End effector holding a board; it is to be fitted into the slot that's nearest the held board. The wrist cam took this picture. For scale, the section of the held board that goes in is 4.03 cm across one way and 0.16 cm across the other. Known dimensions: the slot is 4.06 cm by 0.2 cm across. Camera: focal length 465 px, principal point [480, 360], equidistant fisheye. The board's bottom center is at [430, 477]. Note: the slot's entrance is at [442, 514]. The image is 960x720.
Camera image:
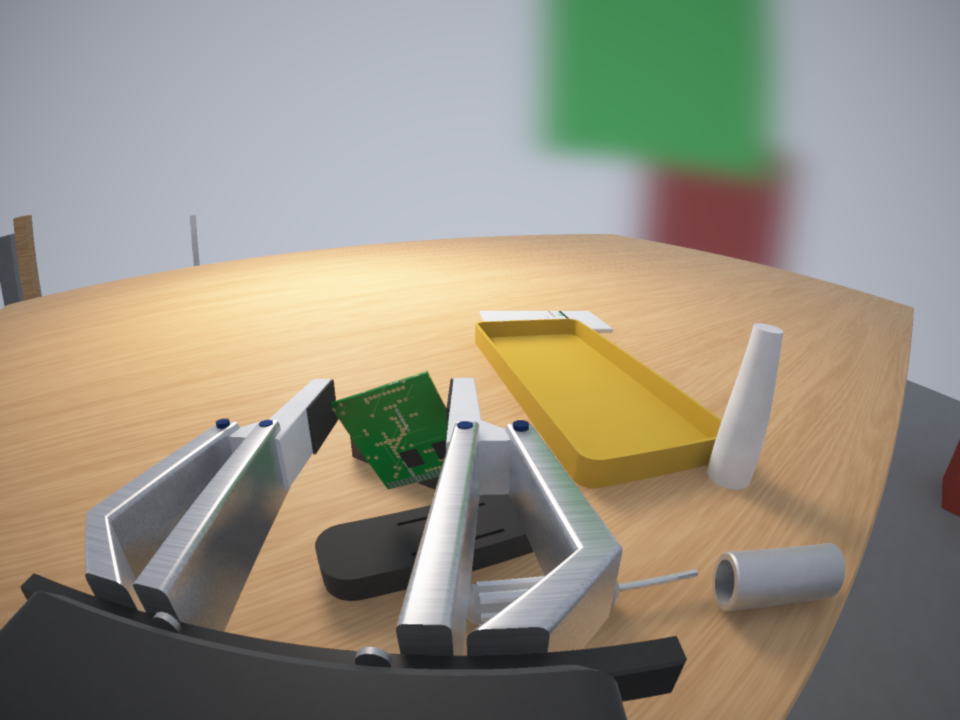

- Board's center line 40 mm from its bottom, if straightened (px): [428, 392]
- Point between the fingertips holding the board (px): [392, 399]
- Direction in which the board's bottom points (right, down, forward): [0.33, 0.79, 0.52]
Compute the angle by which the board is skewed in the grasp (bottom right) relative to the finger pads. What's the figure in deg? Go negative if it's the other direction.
19
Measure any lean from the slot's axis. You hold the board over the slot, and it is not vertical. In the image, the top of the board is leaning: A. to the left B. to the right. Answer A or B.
A
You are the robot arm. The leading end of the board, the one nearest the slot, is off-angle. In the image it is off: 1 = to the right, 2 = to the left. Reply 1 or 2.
1
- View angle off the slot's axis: 50 deg
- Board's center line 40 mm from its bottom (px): [388, 408]
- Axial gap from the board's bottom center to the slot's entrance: 18 mm
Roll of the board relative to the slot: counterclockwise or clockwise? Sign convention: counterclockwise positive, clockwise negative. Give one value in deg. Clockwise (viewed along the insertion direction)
-24
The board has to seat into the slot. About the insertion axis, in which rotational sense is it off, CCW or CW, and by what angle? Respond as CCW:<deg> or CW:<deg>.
CW:24
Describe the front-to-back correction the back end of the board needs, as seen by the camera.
Leaning away from the camera
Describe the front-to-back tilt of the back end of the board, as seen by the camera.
Leaning toward the camera
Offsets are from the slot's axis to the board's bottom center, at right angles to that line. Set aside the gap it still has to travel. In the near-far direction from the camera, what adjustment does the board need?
Move it nearer the camera.
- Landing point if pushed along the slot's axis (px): [431, 509]
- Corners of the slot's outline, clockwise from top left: [396, 523], [483, 502], [485, 504], [398, 526]
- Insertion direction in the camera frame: [-0.03, 0.93, 0.36]
